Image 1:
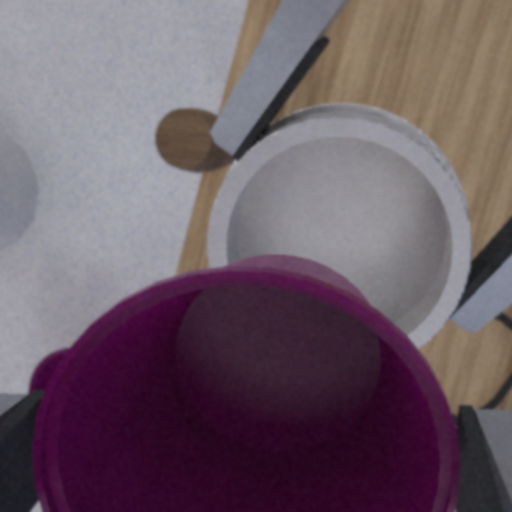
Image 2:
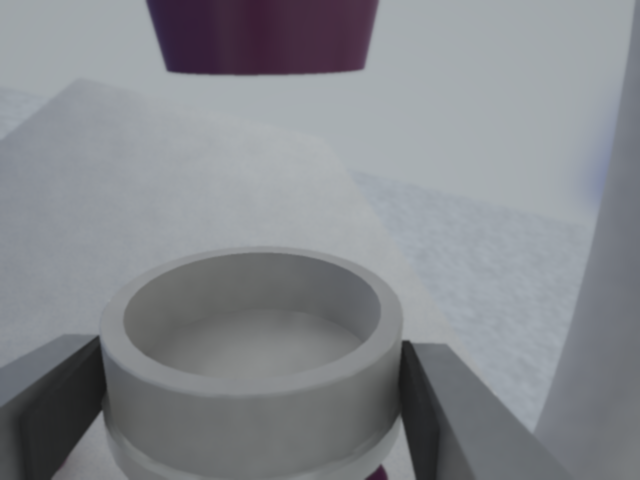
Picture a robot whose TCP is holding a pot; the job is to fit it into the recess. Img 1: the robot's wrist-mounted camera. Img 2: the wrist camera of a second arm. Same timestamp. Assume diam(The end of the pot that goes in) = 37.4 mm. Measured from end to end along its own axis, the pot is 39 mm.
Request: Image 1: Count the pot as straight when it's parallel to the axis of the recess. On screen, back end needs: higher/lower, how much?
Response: Higher, 2°
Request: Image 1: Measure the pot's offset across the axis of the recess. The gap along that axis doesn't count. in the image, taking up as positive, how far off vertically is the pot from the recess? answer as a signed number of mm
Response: -9 mm
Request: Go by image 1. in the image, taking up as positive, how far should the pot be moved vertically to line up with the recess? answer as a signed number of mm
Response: +9 mm
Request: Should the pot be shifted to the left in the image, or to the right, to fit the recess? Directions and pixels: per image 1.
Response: It should be shifted to the right.
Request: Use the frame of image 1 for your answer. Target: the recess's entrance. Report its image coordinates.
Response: (339, 250)
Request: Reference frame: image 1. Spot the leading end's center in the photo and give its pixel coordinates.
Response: (278, 357)
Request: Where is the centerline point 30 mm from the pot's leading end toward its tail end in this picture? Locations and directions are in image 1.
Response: (256, 441)
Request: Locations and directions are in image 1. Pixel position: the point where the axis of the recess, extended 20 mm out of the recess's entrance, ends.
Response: (336, 273)
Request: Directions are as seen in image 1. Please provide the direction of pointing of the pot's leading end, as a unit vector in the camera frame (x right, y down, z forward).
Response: [-0.01, -0.28, 0.96]
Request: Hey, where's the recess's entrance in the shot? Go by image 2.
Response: (255, 302)
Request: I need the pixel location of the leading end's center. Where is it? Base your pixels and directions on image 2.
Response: (267, 68)
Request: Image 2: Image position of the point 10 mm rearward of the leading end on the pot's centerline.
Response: (264, 12)
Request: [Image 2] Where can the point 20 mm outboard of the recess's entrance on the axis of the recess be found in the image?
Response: (252, 208)
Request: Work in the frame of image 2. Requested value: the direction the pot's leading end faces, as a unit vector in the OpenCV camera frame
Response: [0.01, 0.94, 0.35]
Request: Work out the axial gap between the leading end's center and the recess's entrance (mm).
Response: 44 mm
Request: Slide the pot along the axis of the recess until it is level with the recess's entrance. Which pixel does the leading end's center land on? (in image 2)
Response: (270, 275)
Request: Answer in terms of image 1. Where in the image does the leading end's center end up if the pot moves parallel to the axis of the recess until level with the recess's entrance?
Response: (299, 288)
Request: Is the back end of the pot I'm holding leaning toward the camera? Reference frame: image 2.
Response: No.
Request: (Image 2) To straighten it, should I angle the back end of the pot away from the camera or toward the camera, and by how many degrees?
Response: Toward the camera, 2 degrees
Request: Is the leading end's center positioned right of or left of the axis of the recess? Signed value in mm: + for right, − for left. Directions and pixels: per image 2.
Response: +3
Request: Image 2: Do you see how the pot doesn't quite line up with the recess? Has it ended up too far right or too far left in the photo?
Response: It's ended up too far right.
